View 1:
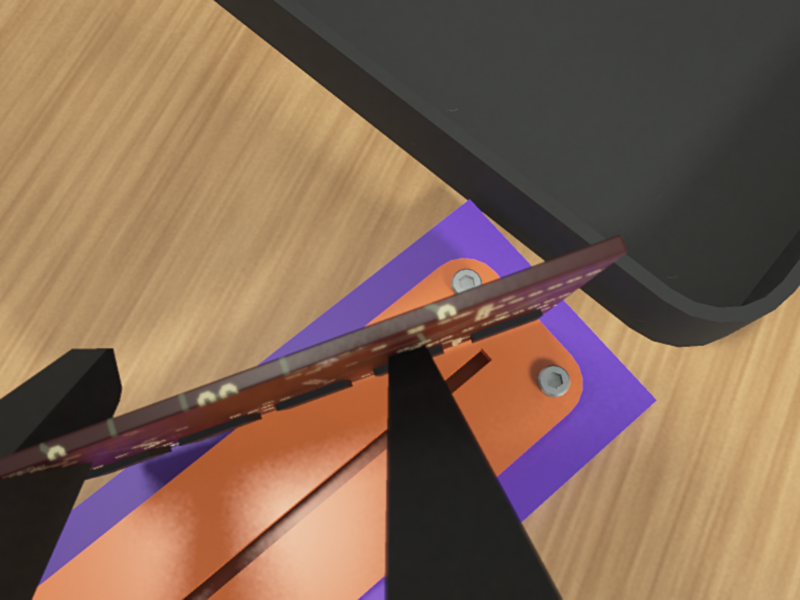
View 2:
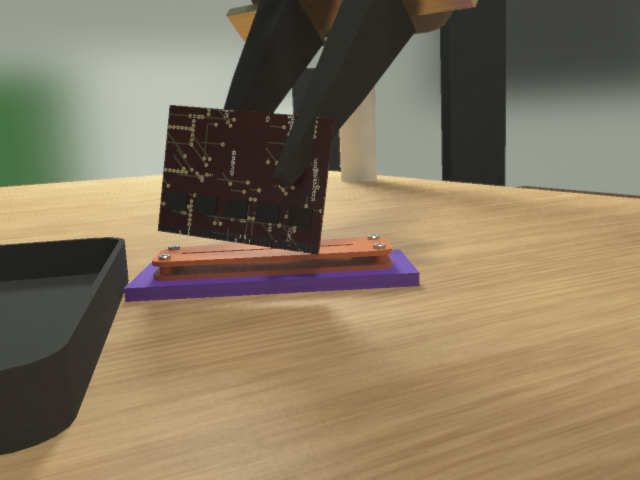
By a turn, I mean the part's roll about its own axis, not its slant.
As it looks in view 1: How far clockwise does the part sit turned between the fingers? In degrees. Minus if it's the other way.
-19

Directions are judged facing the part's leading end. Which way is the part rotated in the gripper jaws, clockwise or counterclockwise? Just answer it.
clockwise

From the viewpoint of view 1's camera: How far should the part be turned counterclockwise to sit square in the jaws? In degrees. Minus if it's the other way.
-19

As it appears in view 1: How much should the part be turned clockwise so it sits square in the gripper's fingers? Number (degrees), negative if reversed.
19

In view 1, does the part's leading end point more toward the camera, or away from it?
away
